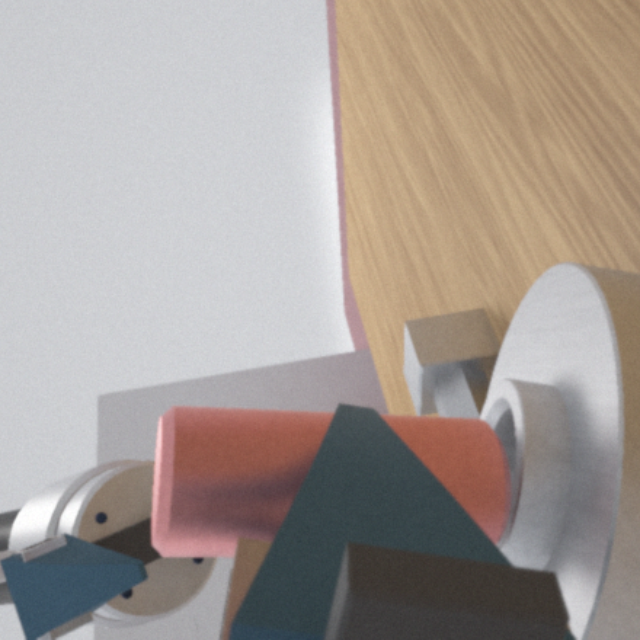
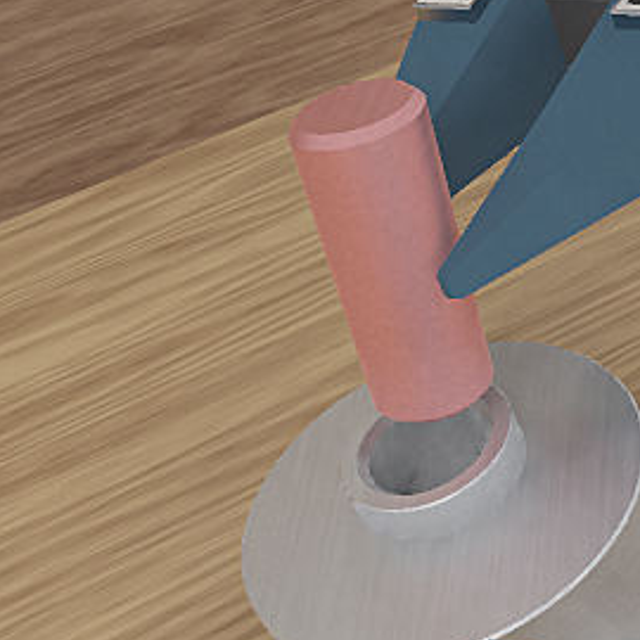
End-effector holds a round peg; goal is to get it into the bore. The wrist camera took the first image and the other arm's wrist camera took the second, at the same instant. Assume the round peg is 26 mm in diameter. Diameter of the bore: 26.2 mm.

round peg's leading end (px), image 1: [486, 487]
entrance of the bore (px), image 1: [492, 471]
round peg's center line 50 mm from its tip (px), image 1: [225, 481]
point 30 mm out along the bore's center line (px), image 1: [347, 448]
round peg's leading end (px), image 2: [434, 391]
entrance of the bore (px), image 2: [423, 441]
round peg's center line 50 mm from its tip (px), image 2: [370, 168]
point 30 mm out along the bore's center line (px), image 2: [366, 331]
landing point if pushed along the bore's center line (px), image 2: [440, 404]
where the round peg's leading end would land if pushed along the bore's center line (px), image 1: [504, 490]

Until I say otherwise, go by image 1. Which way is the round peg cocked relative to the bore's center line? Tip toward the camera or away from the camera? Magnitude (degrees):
away, 8 degrees

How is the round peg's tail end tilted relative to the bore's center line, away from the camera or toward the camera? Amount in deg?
toward, 8 degrees

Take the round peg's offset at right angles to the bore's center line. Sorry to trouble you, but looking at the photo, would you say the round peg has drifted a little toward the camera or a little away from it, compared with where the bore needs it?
toward

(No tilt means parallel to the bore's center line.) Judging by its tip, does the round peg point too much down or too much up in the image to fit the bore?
up

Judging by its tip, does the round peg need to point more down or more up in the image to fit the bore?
down
